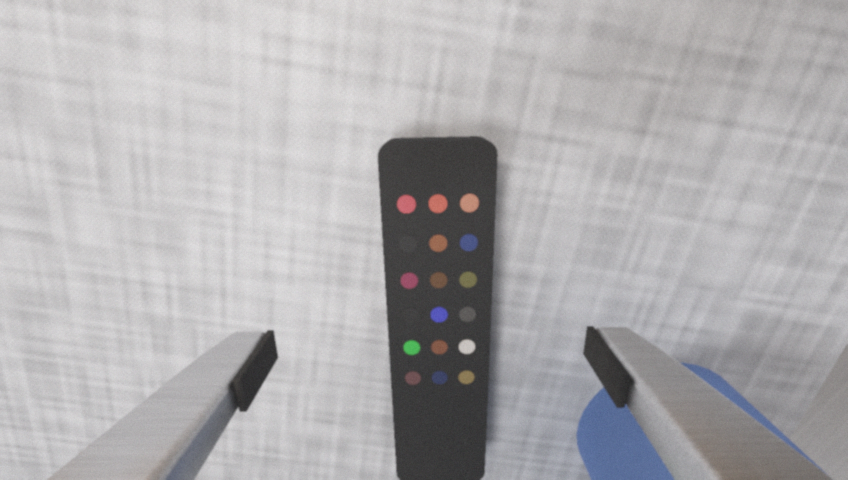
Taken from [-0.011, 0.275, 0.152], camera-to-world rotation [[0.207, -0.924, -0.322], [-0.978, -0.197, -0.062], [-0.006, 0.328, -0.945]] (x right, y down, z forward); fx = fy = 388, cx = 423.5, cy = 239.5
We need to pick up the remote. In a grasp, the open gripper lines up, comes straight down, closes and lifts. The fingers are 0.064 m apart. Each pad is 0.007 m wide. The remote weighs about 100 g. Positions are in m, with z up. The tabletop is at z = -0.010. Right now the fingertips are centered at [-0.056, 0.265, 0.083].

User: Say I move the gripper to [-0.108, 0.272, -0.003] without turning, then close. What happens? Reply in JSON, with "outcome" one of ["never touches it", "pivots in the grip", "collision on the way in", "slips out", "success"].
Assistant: {"outcome": "collision on the way in"}

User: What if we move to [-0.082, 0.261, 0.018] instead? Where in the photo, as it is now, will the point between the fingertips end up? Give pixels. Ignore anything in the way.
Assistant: [424, 303]
